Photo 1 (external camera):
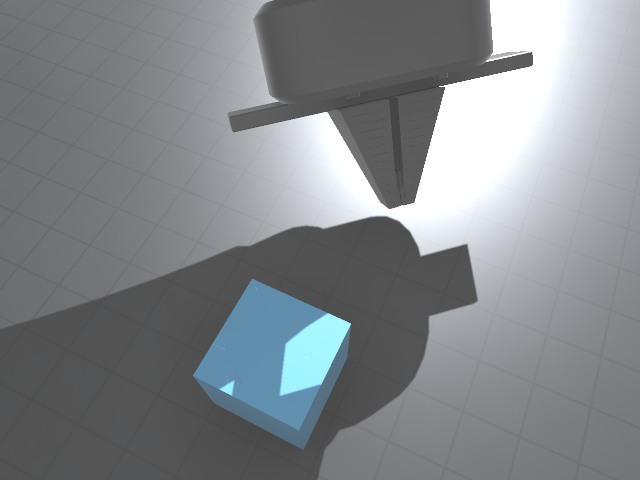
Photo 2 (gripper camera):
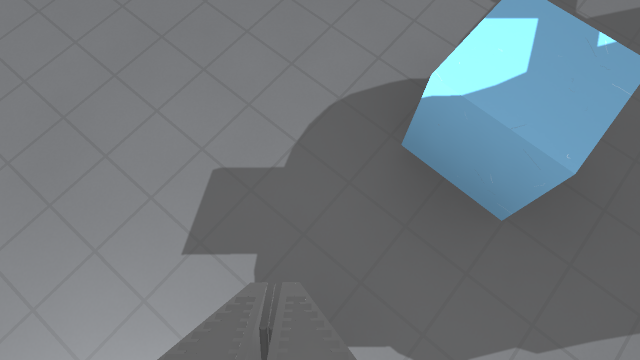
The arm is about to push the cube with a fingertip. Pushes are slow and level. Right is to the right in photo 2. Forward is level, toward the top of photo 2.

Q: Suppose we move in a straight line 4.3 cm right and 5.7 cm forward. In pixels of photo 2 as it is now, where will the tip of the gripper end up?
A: [432, 97]

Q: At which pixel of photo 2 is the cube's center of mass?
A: [509, 110]

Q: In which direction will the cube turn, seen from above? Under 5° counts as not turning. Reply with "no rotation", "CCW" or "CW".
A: CW

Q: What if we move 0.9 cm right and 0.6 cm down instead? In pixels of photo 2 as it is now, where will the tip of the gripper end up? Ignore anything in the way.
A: [313, 305]

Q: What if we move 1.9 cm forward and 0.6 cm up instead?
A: [276, 217]
